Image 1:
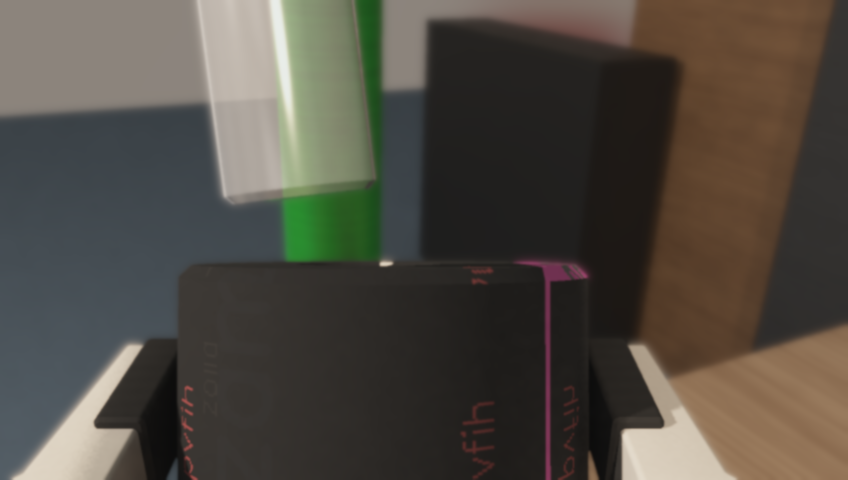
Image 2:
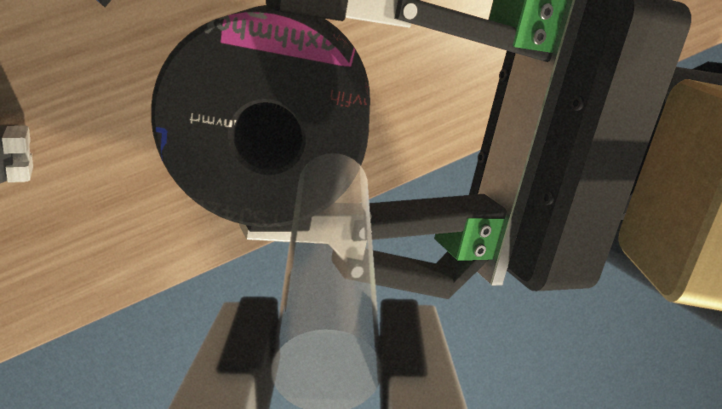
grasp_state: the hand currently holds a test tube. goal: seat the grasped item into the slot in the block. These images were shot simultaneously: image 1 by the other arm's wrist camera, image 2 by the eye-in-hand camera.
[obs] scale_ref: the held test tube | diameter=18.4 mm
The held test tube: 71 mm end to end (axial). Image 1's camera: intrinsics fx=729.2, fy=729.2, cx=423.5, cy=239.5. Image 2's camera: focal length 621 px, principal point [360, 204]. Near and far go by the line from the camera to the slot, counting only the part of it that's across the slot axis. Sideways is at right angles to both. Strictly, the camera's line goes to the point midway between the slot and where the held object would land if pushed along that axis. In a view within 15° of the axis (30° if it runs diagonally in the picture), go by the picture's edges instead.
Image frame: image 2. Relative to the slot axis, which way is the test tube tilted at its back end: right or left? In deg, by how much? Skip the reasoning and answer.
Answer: 5° right

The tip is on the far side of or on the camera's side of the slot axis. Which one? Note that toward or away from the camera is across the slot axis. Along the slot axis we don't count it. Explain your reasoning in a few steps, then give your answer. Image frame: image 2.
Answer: Image 2: tip at [333, 183], slot at [266, 137]
Image 1: tip at [302, 196], slot at [369, 263]
Let g be the gap along the axis, d the offset away from image 2's camera, and s the offset to the right in image 2
s ≈ 21.2 mm
In image 2 it looks 0.5 mm out along the axis: 0.3 g + 0.93 d - 0.19 s = 0.5
In image 1 it looks 8.2 mm out along the axis: 1.0 g + 0.01 d - 0.02 s = 8.2
Solving: g = 8.6 mm, d = 2.1 mm
Answer: far side

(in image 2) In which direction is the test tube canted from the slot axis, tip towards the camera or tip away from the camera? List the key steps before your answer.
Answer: Tip at [333, 183]
50 mm back along its center line: [329, 295]
If it were straight, that would be at [316, 267]
The difference has a component of 23.1 px away from the camera
At about 4.6 px/mm, that's 23.1 / 4.6 = 5.0 mm
Its back end leans asin(5.0 / 50) = 6° that way, so its tip points towards the camera
Answer: towards
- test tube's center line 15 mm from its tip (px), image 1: [286, 73]
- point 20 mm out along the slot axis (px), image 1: [369, 130]
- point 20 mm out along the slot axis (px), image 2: [253, 158]
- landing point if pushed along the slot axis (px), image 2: [335, 173]
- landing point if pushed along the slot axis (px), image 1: [302, 267]
